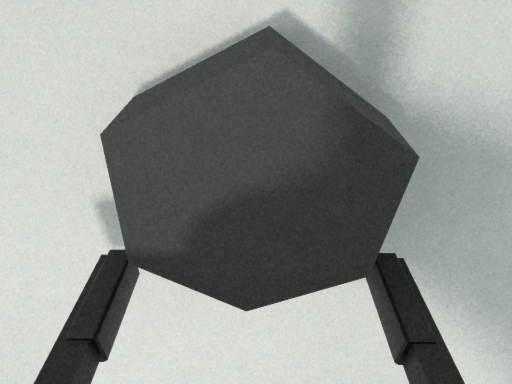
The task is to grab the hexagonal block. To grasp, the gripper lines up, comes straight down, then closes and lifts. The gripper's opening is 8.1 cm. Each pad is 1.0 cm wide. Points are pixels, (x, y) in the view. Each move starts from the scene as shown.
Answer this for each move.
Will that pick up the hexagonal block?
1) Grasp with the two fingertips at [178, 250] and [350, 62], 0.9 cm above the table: Yes
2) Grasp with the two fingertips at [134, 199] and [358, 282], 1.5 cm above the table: No
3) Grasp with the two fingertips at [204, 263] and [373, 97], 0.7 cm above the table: Yes
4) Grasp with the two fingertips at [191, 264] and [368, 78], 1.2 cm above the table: Yes
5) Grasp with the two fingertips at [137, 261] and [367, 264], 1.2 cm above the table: No
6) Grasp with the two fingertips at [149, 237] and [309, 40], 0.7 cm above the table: Yes
